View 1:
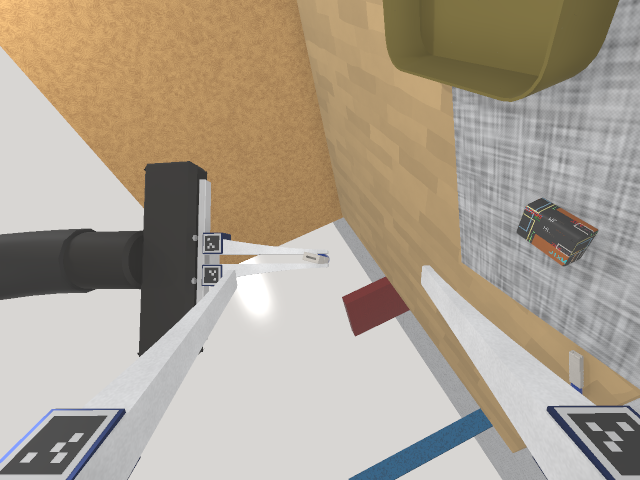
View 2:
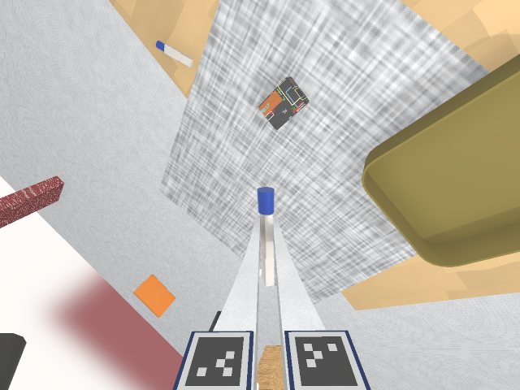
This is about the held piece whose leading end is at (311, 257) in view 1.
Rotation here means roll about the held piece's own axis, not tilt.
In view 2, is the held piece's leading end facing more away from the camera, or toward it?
Away
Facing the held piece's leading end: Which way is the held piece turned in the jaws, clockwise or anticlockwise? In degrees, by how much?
Clockwise, 15 degrees
